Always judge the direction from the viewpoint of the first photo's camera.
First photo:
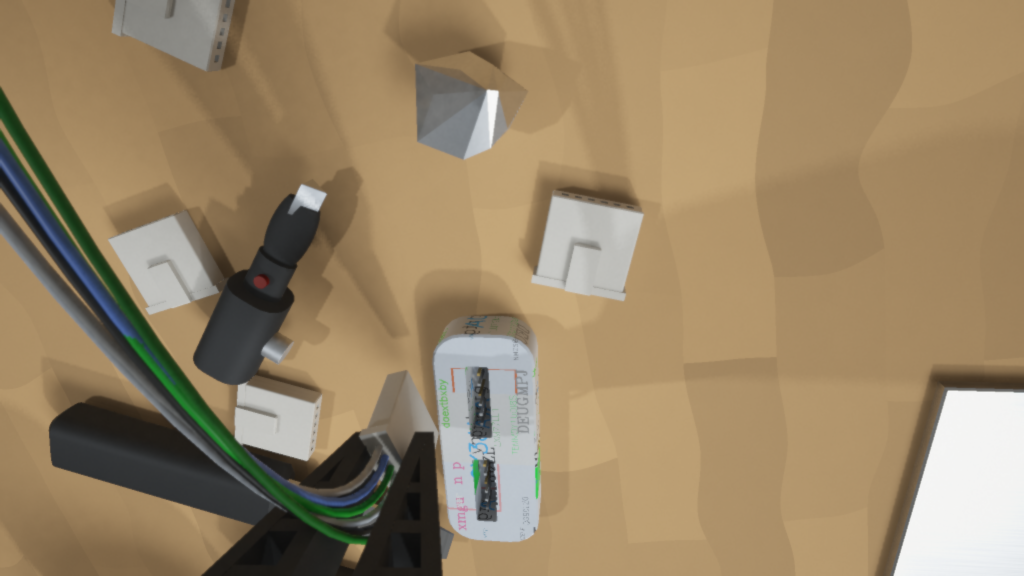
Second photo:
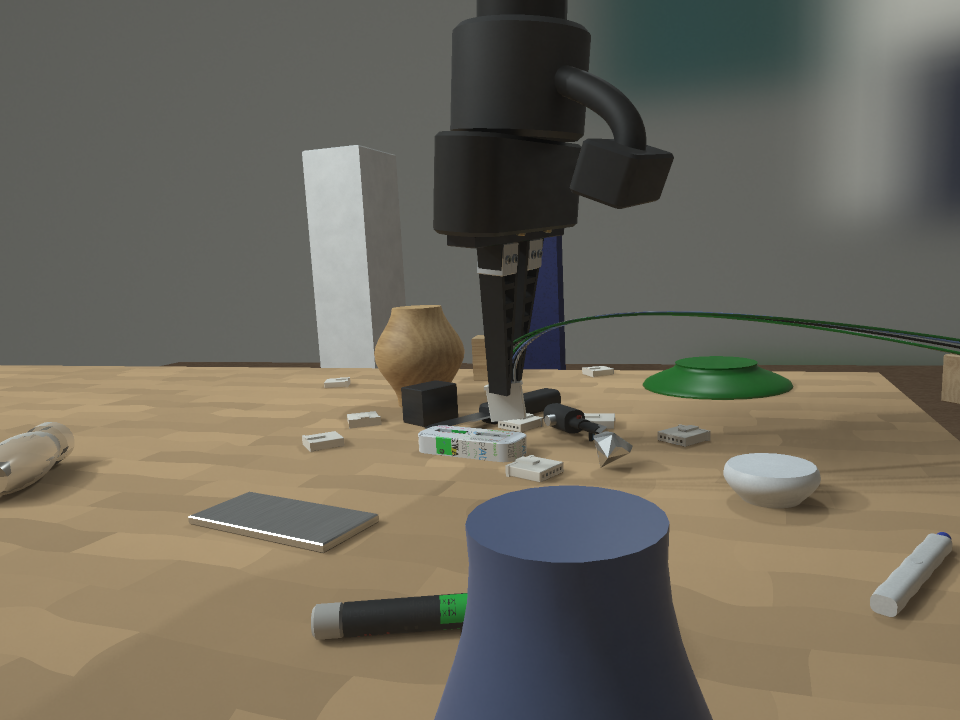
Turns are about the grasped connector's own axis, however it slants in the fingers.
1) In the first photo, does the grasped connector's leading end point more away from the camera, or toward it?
Away
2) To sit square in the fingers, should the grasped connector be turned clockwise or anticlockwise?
Clockwise
